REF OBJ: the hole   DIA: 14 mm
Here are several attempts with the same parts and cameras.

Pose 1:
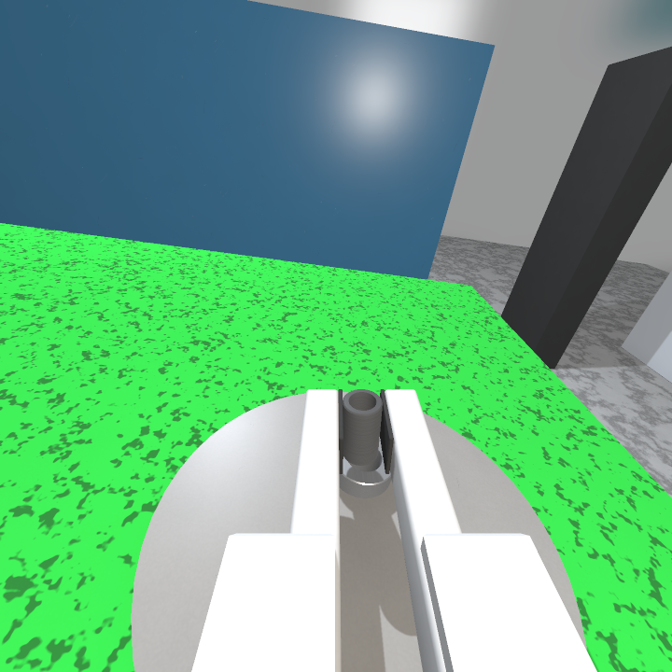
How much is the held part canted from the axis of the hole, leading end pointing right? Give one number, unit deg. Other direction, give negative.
8

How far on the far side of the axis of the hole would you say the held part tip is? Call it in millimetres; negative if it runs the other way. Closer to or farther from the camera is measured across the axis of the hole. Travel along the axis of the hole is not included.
-4

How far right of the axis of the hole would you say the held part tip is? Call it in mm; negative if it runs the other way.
-2
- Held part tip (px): (360, 450)
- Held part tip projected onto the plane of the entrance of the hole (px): (356, 463)
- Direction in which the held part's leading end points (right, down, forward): [0.00, 0.87, 0.50]

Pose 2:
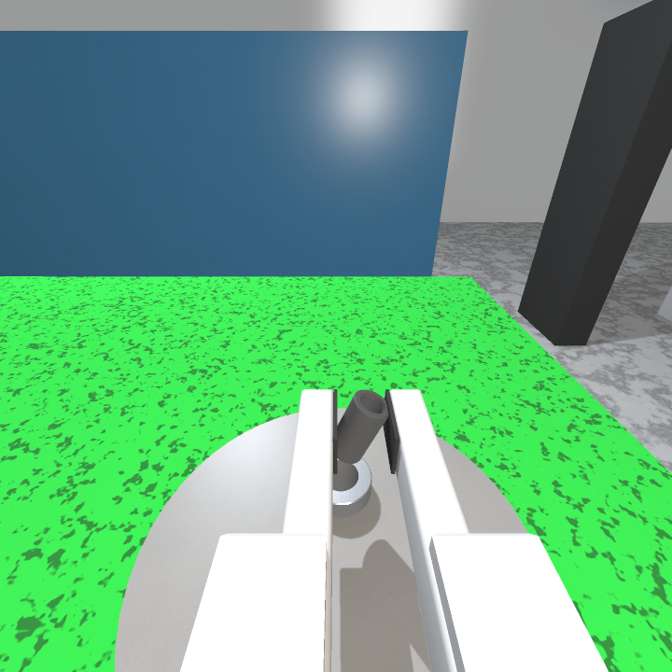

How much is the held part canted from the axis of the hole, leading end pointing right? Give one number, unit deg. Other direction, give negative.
-21

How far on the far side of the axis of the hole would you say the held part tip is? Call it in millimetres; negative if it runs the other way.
-1

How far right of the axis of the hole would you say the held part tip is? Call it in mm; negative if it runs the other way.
2
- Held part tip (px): (345, 448)
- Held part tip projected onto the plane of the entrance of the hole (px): (345, 478)
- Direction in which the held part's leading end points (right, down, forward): [-0.36, 0.80, 0.48]

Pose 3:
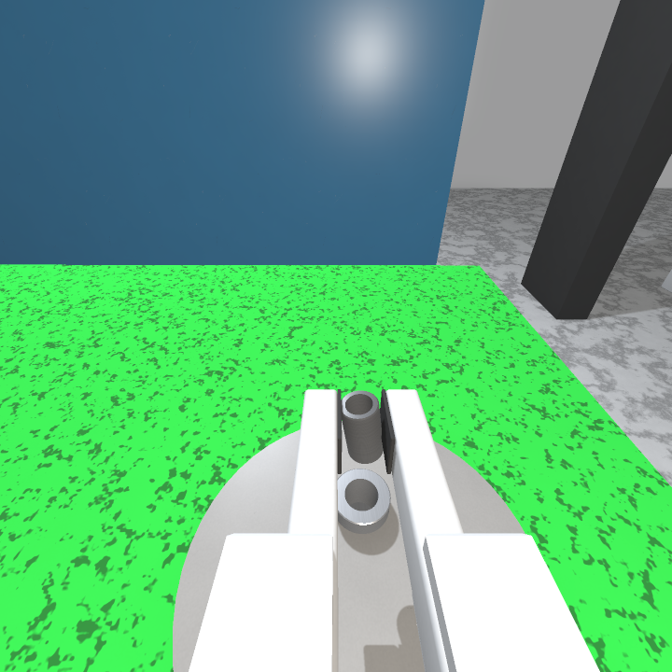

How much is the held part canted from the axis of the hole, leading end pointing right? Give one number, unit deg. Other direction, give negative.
8

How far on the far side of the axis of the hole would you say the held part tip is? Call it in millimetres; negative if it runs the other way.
0

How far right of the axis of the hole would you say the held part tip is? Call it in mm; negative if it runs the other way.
0
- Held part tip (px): (365, 448)
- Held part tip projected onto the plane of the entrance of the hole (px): (361, 494)
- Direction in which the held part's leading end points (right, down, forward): [0.14, 0.81, 0.57]

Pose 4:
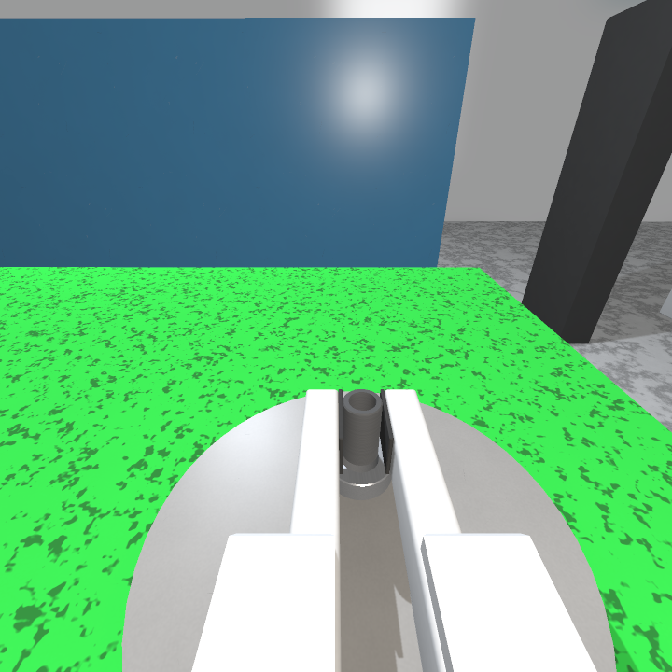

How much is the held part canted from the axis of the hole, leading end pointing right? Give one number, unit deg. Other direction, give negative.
0

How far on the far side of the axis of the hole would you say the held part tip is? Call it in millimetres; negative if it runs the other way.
0

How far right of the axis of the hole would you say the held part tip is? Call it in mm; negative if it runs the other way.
0
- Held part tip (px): (360, 450)
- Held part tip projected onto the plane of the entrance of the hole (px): (359, 456)
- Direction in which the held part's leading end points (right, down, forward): [0.00, 0.87, 0.50]

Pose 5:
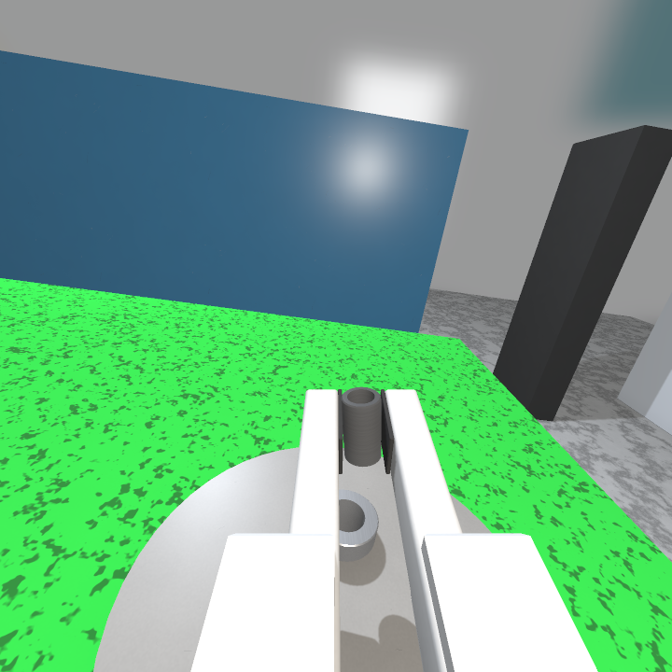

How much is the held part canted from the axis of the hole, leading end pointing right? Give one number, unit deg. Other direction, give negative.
11

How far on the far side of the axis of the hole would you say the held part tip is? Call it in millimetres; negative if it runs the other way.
3

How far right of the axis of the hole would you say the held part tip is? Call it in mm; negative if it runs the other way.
1
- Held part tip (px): (362, 453)
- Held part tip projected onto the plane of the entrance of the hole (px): (350, 509)
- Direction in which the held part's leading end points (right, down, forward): [0.05, 0.93, 0.35]

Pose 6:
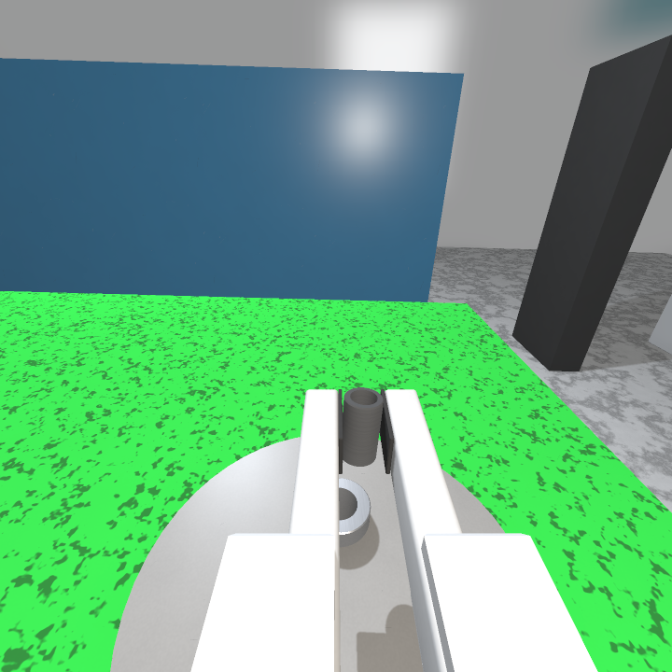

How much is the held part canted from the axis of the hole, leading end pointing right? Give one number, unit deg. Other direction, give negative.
-2

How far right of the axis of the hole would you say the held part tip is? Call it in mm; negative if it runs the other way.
6
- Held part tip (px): (357, 453)
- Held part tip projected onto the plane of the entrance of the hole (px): (354, 503)
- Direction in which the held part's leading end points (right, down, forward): [-0.06, 0.92, 0.38]
